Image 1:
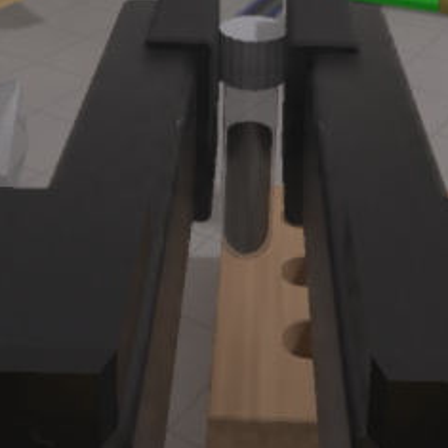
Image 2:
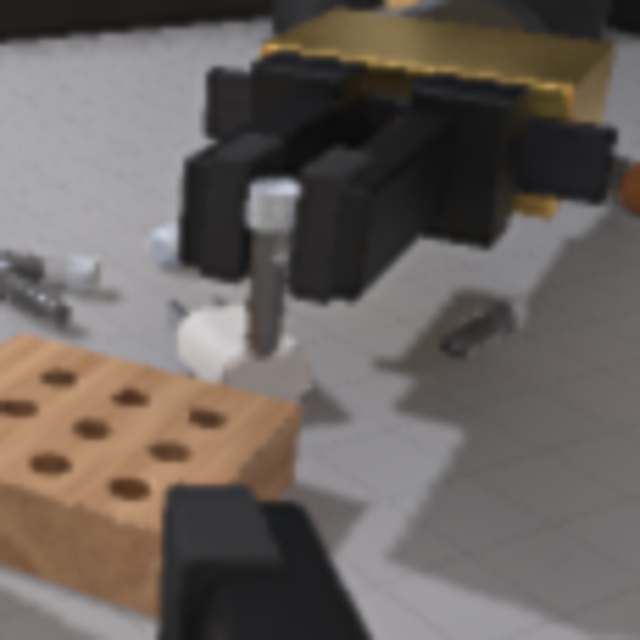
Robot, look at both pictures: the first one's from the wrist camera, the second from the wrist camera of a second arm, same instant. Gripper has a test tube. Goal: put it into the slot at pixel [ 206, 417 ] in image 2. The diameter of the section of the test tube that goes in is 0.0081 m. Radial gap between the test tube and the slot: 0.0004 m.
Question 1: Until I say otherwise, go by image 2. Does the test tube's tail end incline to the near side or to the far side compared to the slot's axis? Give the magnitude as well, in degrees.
0 degrees
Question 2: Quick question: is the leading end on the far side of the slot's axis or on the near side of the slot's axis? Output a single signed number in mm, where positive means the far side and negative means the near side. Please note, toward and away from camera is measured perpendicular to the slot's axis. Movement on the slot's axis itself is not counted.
-2.4
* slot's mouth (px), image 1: (308, 337)
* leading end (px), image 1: (245, 254)
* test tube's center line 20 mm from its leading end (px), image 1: (249, 135)
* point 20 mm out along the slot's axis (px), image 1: (313, 224)
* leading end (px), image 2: (261, 360)
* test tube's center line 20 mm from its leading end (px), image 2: (269, 268)
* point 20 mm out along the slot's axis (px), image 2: (213, 330)
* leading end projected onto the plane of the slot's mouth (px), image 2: (254, 427)
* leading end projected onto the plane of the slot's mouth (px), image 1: (243, 342)
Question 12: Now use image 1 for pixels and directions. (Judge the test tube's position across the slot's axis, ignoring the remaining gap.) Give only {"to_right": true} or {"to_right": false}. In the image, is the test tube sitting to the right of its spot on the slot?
{"to_right": false}
